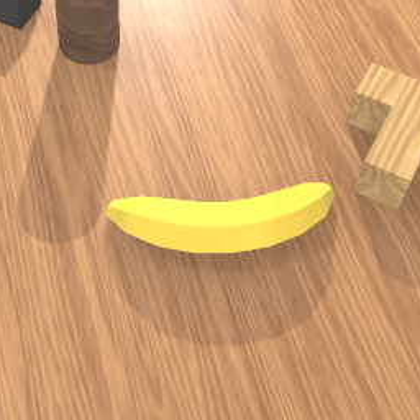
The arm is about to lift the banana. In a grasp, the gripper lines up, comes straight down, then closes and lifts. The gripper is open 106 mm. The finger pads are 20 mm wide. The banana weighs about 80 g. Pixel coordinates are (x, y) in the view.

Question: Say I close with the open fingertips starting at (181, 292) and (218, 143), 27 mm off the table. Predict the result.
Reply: It slips out of the fingers as they lift.
